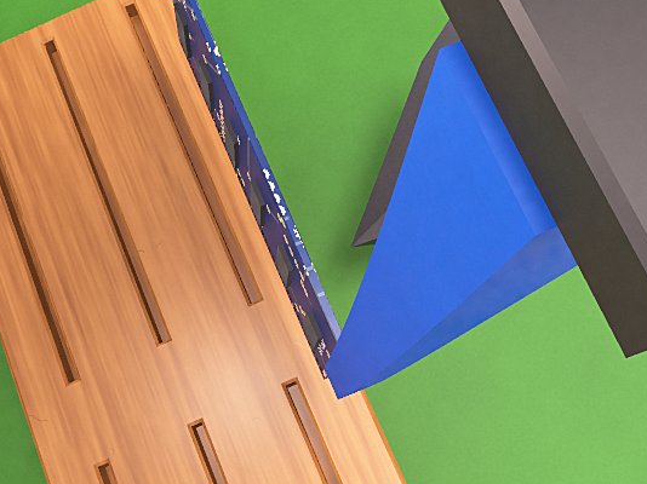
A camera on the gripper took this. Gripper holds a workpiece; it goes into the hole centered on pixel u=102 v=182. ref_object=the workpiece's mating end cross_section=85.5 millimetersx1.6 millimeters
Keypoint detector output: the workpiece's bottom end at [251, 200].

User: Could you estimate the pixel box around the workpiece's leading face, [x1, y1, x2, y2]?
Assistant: [182, 46, 326, 370]

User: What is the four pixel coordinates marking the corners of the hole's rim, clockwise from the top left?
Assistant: [44, 46], [53, 42], [166, 334], [156, 338]

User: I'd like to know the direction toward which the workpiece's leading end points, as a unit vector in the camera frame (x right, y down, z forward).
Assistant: [0.00, 0.25, 0.97]

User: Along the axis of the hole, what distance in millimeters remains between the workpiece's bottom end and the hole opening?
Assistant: 13 mm

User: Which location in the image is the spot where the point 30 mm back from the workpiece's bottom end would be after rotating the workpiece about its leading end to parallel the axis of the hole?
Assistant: [227, 148]

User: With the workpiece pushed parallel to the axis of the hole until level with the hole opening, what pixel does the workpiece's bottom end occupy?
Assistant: [258, 217]

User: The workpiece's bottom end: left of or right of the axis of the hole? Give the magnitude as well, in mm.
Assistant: right, 39 mm

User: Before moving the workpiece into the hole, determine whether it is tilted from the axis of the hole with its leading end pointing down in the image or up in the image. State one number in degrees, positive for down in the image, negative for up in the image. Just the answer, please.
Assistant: 1

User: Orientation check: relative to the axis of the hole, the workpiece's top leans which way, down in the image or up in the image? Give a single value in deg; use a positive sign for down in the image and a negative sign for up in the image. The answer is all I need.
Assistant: -1

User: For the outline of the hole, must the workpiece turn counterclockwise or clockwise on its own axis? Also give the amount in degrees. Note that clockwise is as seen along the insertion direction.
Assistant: 0°

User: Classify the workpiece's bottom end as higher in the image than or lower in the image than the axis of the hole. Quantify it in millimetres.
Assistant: lower, 11 mm

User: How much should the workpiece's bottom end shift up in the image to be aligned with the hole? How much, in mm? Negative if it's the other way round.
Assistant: 11

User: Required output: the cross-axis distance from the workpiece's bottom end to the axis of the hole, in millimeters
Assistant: 40 mm
